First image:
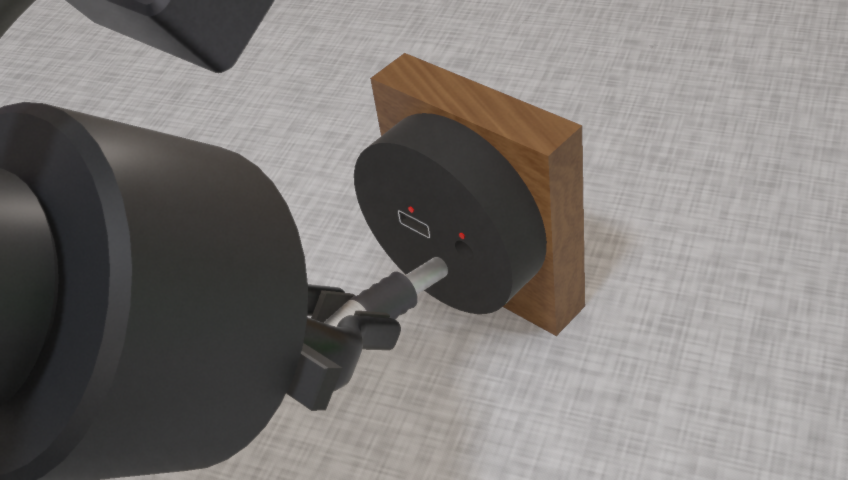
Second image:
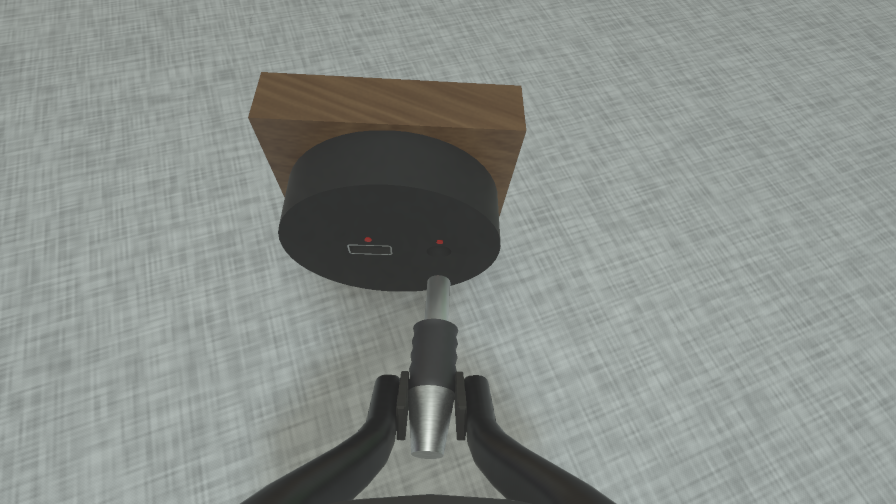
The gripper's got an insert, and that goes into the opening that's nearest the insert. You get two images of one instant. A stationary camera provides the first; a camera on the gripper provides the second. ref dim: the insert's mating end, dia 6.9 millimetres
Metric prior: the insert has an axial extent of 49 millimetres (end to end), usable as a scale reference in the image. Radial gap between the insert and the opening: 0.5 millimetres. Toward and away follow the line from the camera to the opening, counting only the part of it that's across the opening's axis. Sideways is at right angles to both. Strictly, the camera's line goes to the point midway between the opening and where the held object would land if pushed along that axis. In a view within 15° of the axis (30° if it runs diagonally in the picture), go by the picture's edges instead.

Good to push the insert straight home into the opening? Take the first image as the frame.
Not yet. Tilt the insert's rear end 8° toward the bottom of the picture and 6° away from the viewer, pivoting on its tip. Shift the insert 0.1 cm toward the bottom of the picture and 0.2 cm away from the viewer. Then slide it straight in.
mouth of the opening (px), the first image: (464,250)
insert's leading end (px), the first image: (440,266)
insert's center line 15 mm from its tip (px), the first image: (406,288)
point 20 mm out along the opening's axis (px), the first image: (423,288)
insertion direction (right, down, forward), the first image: [0.66, -0.58, 0.48]
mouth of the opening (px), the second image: (438,251)
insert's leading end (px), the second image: (438,281)
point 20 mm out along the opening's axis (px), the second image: (438,311)
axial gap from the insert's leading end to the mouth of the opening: 1.1 cm
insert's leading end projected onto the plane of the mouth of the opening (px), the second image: (439,248)
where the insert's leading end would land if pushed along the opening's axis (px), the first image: (463,245)
